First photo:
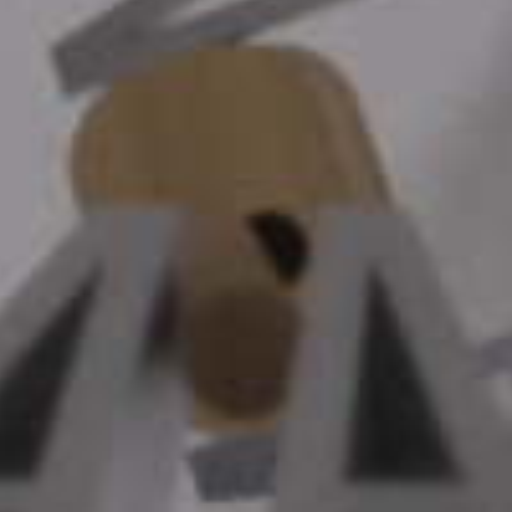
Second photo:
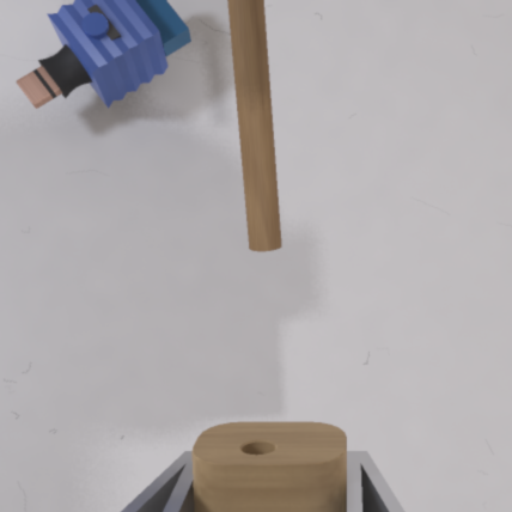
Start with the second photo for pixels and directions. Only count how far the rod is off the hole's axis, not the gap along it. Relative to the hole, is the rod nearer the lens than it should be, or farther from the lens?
Nearer

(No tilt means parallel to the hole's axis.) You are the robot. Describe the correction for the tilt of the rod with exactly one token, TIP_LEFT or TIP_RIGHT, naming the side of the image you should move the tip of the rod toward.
TIP_LEFT

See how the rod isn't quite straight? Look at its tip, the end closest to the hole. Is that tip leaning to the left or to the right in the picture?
Right

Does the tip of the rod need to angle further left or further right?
Further left

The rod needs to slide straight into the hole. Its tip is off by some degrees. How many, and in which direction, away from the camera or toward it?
7 degrees, away from the camera.

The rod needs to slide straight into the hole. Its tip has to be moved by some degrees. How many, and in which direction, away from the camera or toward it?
7 degrees, toward the camera.

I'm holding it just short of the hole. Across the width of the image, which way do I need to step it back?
To the left.
